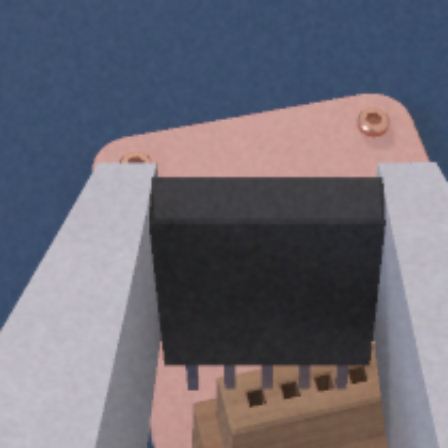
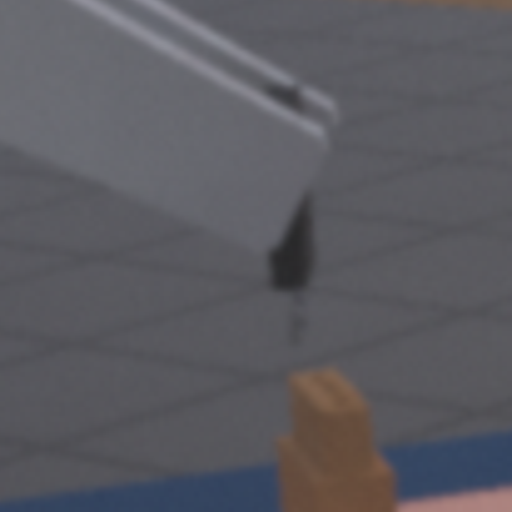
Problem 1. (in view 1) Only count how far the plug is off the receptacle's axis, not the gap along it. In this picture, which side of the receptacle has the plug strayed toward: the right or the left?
It has strayed toward the left.
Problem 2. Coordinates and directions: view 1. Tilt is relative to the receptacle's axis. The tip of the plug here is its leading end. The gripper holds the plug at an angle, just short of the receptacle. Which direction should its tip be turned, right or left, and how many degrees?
Left, 2 degrees
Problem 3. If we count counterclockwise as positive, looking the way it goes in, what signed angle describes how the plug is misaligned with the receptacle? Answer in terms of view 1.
-15°
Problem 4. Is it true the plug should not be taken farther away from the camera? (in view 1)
No
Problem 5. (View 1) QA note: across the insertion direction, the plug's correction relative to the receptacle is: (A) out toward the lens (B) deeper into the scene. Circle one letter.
B
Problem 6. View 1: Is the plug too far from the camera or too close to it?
Too close to the camera, by 4.2 mm.
